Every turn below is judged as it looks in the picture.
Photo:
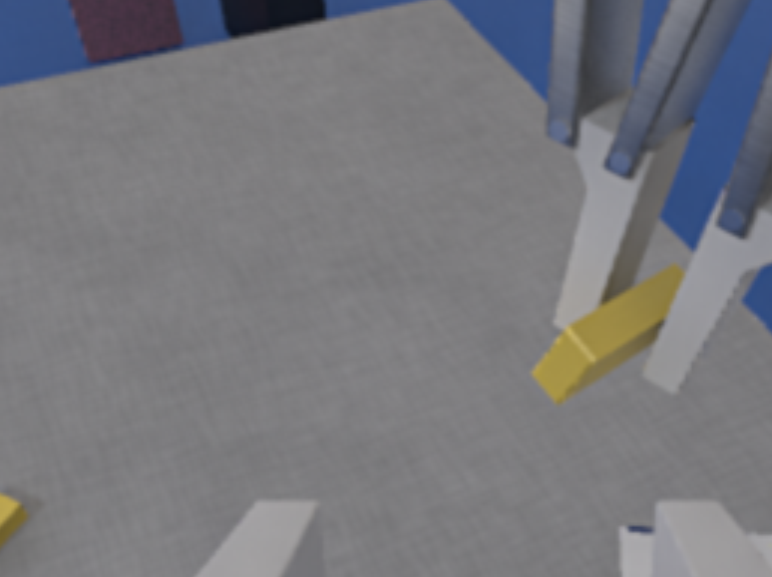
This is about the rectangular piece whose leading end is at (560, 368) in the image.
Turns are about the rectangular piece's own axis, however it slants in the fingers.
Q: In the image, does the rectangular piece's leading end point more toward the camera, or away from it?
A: toward
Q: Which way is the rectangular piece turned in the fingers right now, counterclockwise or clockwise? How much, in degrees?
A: clockwise, 16 degrees
